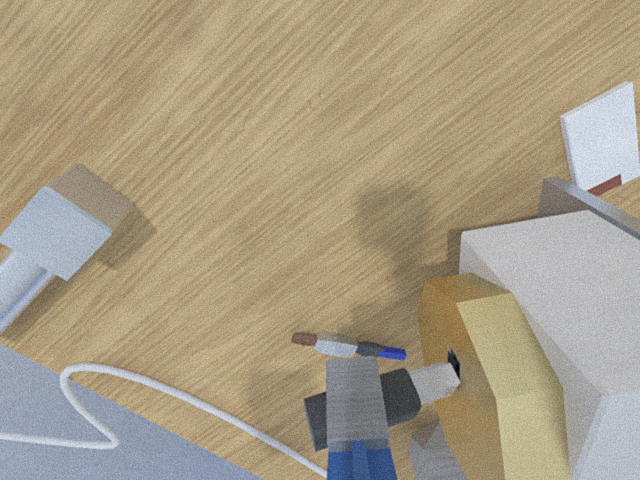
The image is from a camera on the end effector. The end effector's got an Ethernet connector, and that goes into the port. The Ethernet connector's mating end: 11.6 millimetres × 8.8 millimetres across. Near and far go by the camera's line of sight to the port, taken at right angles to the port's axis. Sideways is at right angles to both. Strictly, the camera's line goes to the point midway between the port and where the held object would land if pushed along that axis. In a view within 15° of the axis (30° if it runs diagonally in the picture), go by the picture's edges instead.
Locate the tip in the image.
[451, 379]
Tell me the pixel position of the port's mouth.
[454, 368]
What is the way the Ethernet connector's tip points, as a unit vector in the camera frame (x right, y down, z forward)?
[0.96, -0.22, 0.20]
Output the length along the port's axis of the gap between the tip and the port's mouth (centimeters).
0.14 cm
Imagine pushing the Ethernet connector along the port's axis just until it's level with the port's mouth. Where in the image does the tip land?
[455, 378]
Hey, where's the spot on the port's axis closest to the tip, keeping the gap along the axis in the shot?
[450, 369]
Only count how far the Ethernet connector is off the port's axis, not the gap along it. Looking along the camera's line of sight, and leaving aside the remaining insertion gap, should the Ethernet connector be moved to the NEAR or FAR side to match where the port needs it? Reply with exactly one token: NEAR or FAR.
NEAR
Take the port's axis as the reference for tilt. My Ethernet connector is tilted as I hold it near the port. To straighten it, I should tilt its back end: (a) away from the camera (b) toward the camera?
a
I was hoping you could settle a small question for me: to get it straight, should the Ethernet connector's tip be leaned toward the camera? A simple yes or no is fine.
Yes
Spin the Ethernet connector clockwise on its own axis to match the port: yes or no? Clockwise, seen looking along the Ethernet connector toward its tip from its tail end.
No
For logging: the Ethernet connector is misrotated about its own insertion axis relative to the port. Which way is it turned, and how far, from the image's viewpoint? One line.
clockwise 20 degrees
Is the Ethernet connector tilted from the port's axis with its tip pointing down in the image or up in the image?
Up
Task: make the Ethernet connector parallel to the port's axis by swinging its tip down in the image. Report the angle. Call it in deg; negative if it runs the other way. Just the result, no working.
6
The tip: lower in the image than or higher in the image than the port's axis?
Lower
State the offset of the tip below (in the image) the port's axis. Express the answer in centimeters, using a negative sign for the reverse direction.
0.29
